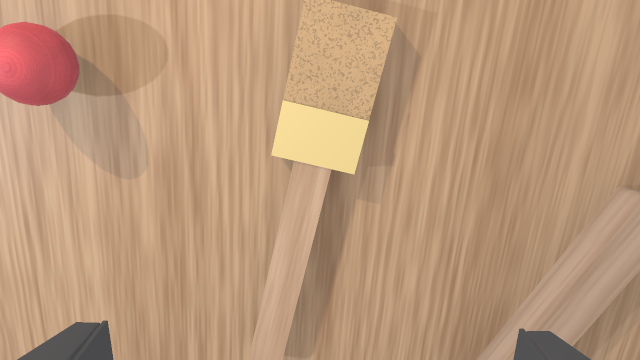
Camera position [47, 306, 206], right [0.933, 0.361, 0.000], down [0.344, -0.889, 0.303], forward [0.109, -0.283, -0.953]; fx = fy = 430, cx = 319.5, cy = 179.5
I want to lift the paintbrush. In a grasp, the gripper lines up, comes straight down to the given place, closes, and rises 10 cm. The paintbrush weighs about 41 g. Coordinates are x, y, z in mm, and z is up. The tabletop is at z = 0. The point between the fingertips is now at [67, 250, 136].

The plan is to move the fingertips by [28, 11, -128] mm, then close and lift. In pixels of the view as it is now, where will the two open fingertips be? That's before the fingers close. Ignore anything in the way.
[297, 170] and [461, 173]

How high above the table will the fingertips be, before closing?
8 mm

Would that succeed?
No

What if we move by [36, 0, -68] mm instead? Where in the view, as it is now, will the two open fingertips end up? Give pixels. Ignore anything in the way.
[301, 254] and [521, 259]

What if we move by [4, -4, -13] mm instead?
[153, 336] and [494, 342]

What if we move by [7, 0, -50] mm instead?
[209, 250] and [463, 255]

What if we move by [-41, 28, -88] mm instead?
[129, 95] and [347, 100]
